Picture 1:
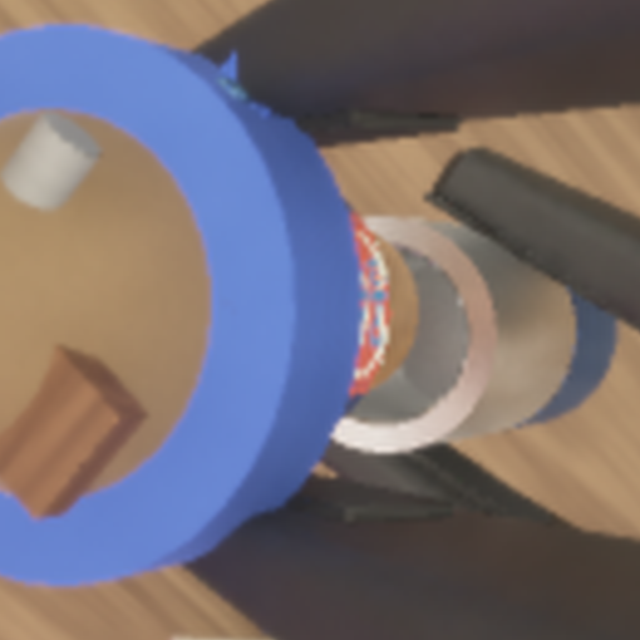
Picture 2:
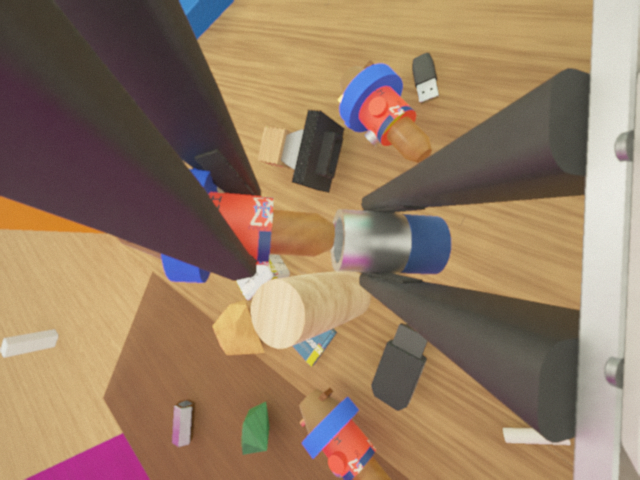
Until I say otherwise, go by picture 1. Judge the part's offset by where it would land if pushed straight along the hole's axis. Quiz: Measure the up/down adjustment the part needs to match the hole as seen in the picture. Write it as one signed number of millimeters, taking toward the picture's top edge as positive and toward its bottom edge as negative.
-2.5 mm
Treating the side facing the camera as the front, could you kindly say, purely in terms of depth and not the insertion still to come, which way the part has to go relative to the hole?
Toward the front
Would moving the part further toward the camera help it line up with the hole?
Yes
